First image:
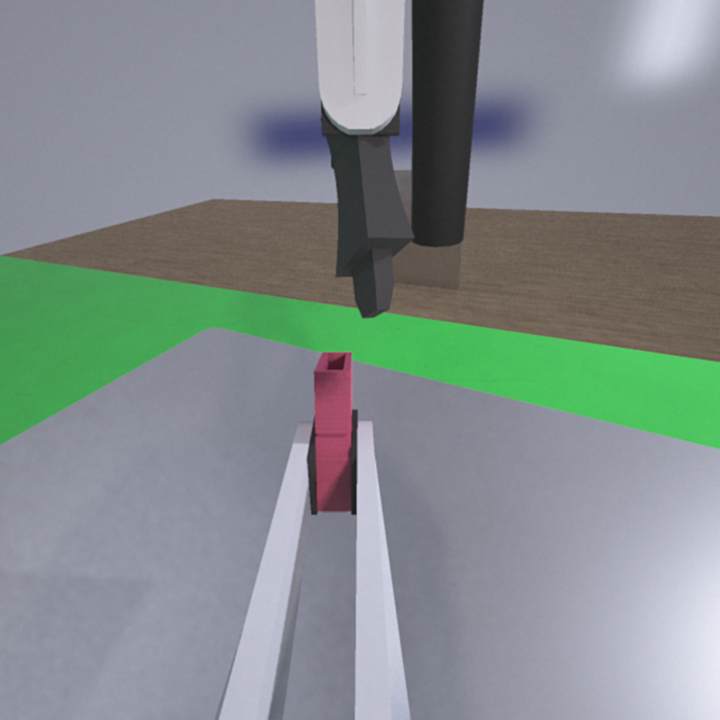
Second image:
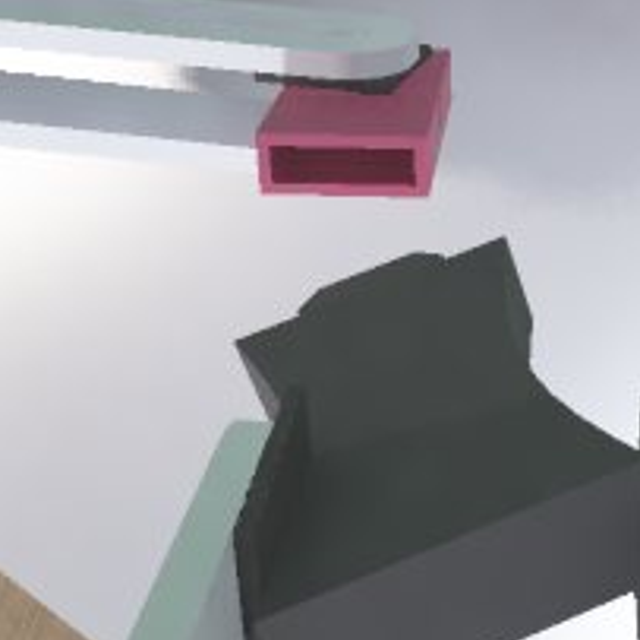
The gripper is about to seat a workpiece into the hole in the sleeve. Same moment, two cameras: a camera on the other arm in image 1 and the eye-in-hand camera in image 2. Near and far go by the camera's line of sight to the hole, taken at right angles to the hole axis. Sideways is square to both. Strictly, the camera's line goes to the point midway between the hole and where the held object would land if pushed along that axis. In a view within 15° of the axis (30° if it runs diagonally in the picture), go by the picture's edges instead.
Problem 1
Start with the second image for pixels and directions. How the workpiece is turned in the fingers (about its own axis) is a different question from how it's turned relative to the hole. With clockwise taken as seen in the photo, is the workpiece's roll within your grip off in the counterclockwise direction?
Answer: Yes
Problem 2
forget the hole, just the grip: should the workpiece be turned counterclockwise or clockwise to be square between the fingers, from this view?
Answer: clockwise
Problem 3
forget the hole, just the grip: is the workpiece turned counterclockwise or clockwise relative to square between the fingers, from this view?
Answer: counterclockwise
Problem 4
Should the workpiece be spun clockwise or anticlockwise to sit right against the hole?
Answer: clockwise
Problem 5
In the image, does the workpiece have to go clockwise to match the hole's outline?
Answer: Yes.
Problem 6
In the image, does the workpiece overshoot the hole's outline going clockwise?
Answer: No.
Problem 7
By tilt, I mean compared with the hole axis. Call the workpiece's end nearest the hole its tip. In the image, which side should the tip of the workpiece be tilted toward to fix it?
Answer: Right
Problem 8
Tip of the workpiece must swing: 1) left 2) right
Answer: 2
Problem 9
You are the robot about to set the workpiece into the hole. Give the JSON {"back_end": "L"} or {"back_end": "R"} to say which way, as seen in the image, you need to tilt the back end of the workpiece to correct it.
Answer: {"back_end": "L"}
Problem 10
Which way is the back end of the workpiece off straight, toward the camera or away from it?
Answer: Toward the camera, by 11°.
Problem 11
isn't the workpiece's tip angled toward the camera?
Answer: no
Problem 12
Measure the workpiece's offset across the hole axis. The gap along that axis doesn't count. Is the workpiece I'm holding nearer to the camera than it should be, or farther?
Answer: It's farther than it should be.
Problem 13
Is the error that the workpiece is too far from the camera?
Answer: Yes
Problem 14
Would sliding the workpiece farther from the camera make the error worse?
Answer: Yes
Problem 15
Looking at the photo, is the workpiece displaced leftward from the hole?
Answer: No
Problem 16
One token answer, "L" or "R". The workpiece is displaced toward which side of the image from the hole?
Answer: R
